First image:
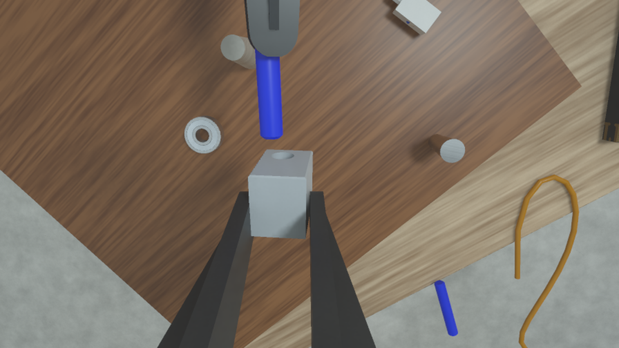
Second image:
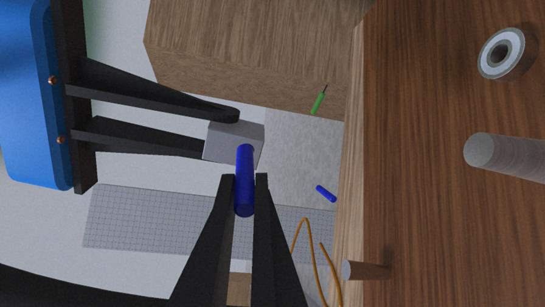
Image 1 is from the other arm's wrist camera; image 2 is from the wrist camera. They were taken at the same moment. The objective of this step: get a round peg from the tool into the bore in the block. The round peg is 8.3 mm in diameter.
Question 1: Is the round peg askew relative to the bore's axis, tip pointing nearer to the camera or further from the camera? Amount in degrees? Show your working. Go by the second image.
If it were straight, the round peg would be seen about 27° from end-on
It's seen about 25° from end-on
Its rear end leans 27 - 25 = 2° nearer to the camera, so its tip points further from the camera
Answer: 2 degrees further
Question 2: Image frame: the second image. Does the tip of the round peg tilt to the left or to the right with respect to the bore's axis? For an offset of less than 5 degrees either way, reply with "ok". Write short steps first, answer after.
Tip at [244, 150]
50 mm back along its center line: [244, 209]
If it were straight, that would be at [238, 212]
The difference has a component of 6.0 px to the right
At about 2.76 px/mm, that's 6.0 / 2.76 = 2.2 mm
Its rear end leans asin(2.2 / 50) = 3° that way, so its tip points to the left
Answer: ok
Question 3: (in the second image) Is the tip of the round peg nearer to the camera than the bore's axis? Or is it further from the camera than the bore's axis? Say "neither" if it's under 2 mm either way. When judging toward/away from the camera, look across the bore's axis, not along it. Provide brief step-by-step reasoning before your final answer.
The second image: tip at [244, 150], bore at [246, 150]
The first image: tip at [271, 137], bore at [282, 155]
Let g be the gap along the axis, d the offset away from the second image's camera, and s the offset to the right in the second image
s ≈ -0.9 mm
In the second image it looks -0.2 mm out along the axis: 0.46 g + 0.89 d + 0.01 s = -0.2
In the first image it looks 6.6 mm out along the axis: 0.95 g + 0.3 s = 6.6
Solving: g = 7.2 mm, d = -4.0 mm
Answer: nearer
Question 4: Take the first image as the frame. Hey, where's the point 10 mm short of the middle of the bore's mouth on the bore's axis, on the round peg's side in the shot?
[282, 129]
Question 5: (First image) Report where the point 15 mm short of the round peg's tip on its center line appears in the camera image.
[269, 96]
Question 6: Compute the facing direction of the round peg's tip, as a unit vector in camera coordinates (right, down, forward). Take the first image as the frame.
[0.02, 0.95, 0.31]
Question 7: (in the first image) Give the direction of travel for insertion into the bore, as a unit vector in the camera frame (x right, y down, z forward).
[-0.01, 0.94, 0.35]
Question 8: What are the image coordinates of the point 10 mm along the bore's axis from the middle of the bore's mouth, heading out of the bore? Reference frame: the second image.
[245, 159]
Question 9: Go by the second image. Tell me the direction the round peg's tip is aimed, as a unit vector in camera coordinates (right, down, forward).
[-0.07, -0.44, 0.90]
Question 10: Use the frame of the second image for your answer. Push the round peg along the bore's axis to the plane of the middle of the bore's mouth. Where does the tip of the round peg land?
[245, 144]
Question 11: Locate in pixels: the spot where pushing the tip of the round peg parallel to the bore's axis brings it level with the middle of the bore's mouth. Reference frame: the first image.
[272, 156]
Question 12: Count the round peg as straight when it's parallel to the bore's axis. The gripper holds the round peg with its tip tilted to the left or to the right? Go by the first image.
The tip is tilted to the right.
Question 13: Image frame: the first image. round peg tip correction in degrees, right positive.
-2
